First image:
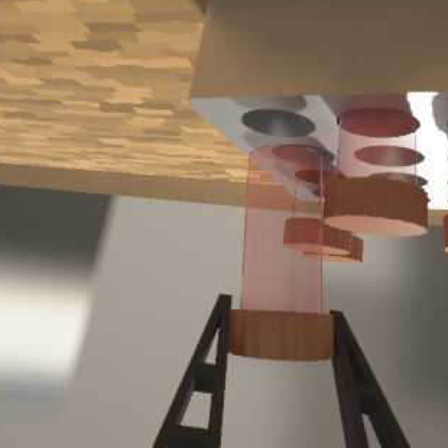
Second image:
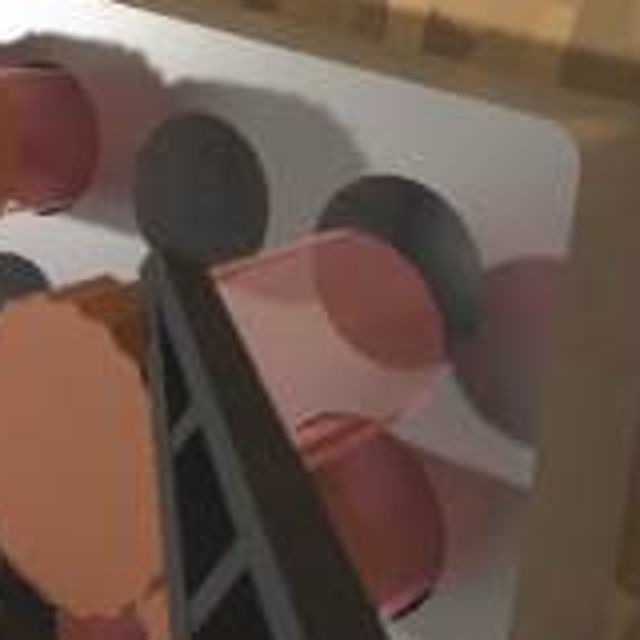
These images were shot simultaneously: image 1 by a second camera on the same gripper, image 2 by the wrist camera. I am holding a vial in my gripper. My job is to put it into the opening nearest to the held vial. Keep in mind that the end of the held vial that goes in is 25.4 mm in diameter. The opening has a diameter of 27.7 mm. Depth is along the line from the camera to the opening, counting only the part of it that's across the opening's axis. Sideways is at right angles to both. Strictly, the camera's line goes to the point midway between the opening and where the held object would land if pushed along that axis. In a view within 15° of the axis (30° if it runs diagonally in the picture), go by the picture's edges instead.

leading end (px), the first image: [285, 154]
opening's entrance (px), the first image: [278, 124]
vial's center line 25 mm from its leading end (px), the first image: [283, 228]
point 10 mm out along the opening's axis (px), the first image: [274, 150]
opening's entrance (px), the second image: [394, 271]
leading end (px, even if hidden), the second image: [362, 323]
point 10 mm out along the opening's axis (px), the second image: [361, 280]
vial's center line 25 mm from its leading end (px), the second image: [258, 367]
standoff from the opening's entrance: 12.4 mm
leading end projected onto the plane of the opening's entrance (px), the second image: [402, 310]
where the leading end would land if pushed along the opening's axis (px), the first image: [288, 121]

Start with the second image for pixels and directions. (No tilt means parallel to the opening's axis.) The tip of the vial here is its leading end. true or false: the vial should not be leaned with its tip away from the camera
false
